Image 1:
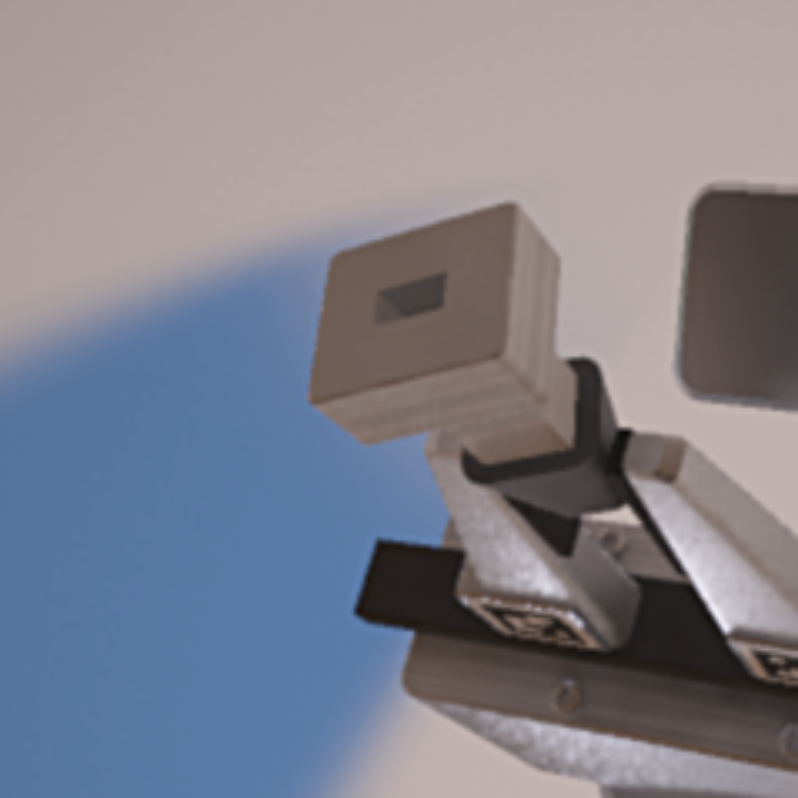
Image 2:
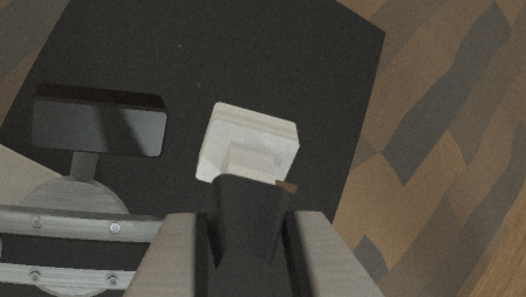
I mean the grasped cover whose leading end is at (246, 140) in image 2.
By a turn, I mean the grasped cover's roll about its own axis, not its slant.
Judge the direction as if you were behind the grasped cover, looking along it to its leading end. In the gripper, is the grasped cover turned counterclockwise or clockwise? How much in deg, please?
15° clockwise

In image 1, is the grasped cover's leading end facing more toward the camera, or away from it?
toward

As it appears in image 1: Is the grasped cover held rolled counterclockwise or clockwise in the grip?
counterclockwise

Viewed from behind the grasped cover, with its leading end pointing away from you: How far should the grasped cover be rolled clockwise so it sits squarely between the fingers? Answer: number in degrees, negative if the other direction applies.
-15
